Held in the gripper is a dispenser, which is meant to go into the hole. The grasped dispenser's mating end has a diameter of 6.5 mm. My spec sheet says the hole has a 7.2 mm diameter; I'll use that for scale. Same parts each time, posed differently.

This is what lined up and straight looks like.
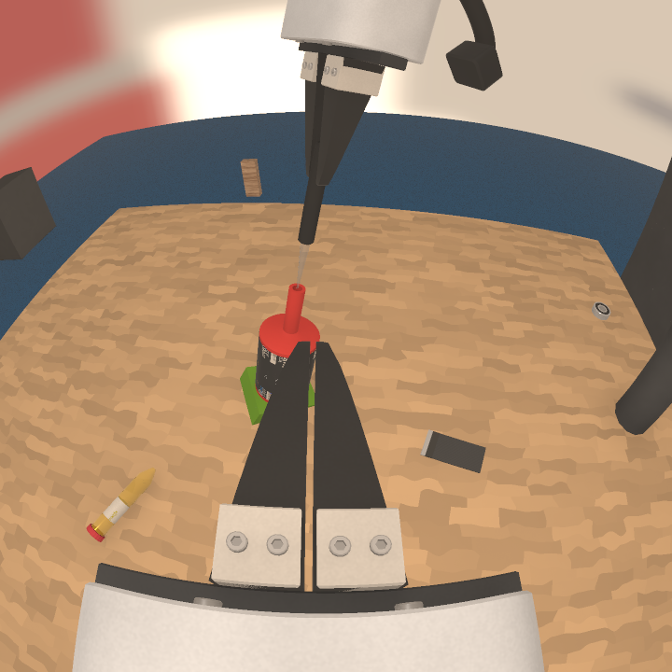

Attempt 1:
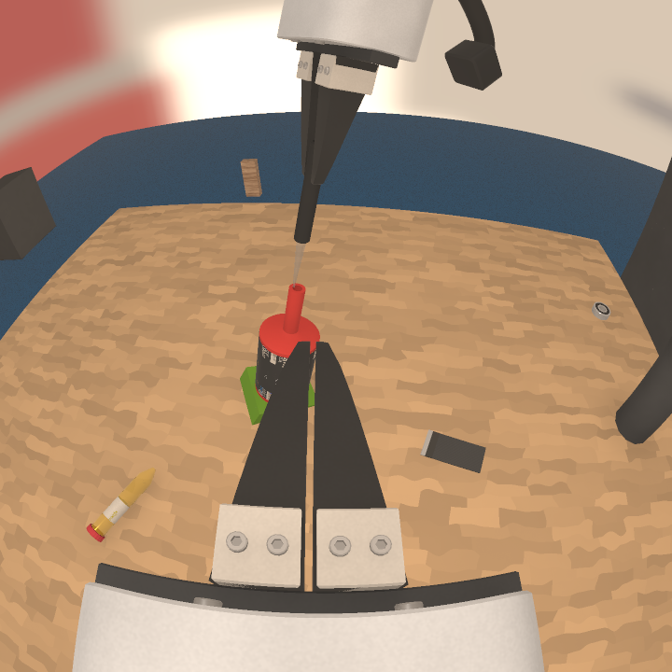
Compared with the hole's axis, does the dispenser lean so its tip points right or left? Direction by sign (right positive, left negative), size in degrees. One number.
0

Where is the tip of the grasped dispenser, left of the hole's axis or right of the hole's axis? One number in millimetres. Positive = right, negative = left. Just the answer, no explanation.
-2.7

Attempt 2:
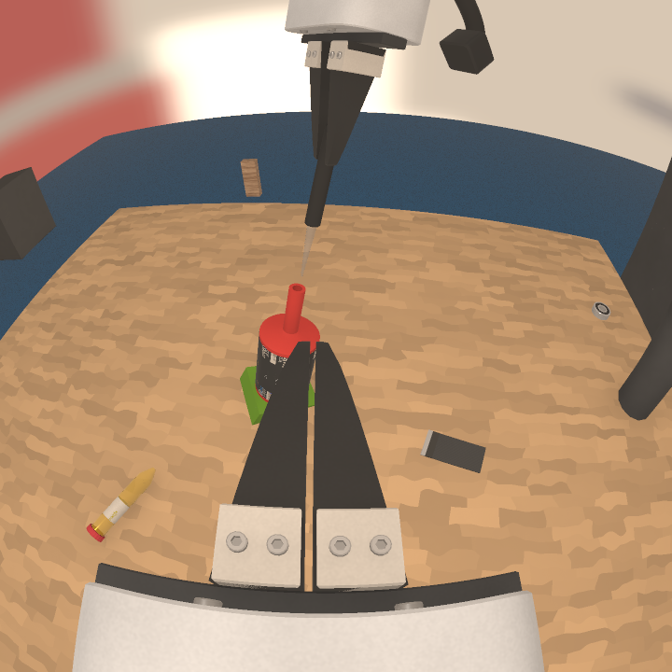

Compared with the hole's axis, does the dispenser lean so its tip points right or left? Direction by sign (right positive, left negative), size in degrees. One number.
-1

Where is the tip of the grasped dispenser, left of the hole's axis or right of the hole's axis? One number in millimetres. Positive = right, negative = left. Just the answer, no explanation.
1.5
